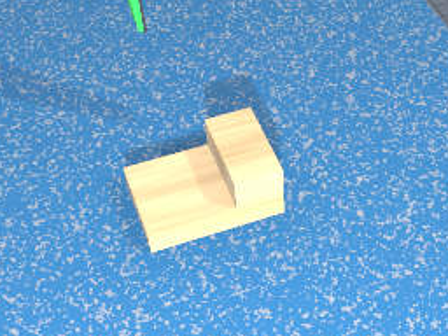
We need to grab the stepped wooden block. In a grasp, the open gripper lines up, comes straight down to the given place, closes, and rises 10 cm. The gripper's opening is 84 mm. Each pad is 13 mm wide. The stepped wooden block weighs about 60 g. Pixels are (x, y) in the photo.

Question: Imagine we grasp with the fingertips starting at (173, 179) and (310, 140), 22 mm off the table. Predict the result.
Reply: It's held firmly, and lifts cleanly.
